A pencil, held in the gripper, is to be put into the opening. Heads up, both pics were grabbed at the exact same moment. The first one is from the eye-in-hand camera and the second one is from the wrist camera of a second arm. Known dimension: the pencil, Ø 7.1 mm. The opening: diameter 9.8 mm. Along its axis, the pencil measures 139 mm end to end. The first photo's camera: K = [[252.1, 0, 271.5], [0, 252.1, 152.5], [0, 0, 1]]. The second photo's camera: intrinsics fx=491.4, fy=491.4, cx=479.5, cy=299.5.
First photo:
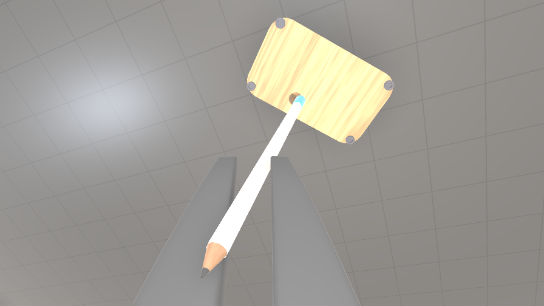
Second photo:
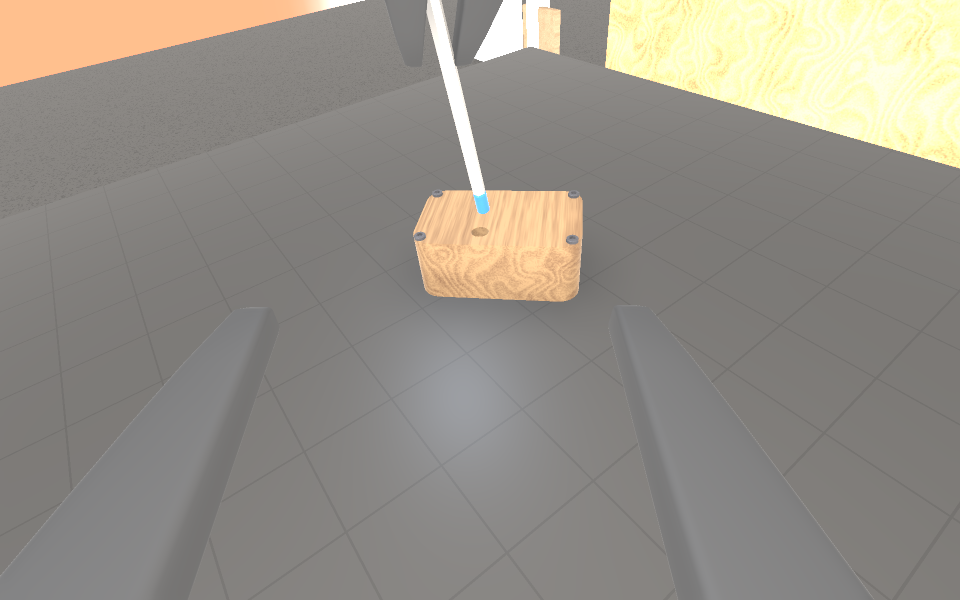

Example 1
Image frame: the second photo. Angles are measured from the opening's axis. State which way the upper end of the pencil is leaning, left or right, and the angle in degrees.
Left, 7 degrees
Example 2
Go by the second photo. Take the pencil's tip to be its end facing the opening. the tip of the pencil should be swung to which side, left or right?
left
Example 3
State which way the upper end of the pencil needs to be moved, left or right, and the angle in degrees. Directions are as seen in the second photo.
Right, 7 degrees
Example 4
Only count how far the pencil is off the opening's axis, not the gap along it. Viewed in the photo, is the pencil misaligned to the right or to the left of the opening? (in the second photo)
Right
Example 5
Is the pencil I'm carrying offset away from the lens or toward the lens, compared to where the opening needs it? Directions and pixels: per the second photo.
It's offset away from the lens.
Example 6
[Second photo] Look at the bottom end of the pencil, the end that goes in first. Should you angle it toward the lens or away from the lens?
toward
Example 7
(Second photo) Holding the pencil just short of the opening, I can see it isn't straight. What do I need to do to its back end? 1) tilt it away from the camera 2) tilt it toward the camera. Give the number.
1
